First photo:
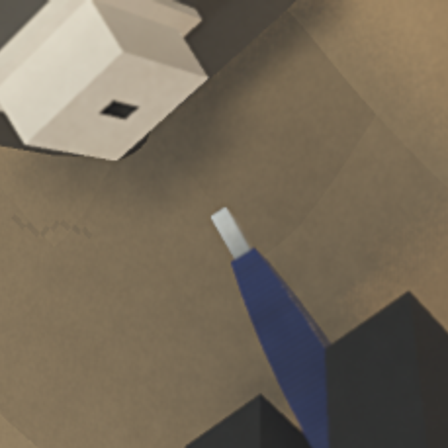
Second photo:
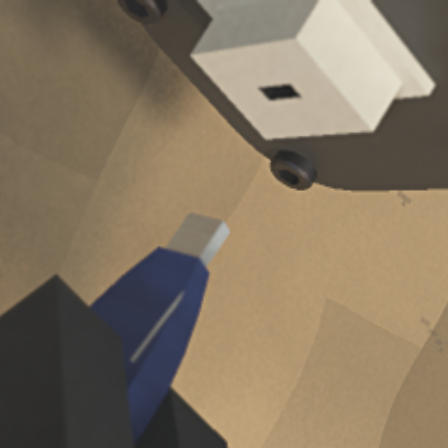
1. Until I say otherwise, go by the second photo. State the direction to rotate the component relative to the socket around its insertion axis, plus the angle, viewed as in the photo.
counterclockwise, 16°
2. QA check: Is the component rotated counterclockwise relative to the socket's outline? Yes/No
No
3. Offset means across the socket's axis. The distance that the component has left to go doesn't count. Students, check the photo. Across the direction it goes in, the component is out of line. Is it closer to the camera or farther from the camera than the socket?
Farther
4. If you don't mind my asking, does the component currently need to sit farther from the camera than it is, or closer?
closer
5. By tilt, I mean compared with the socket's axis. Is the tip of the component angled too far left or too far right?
Too far right
